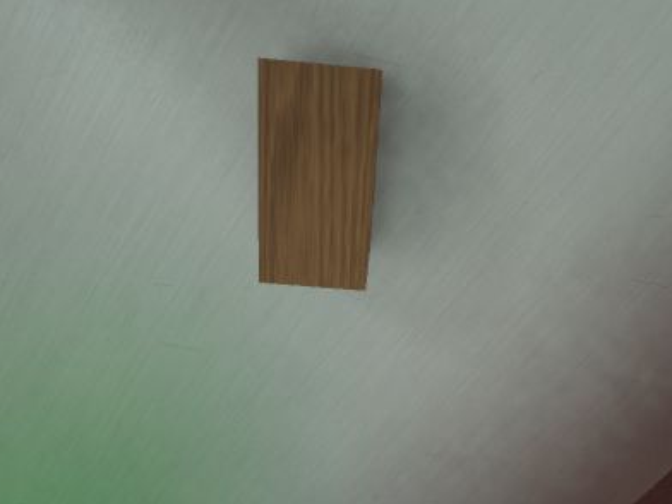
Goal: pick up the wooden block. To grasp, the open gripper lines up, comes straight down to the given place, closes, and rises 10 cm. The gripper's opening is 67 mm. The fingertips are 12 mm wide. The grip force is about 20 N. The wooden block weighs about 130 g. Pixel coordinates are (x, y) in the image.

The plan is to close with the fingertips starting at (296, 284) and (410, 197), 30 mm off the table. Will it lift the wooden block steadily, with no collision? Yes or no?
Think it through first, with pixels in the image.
Way in: clear.
The fingers overlap it by 25 mm from their tips.
They meet a corner or a slope.
That's too steep for friction to hold.
Answer: No
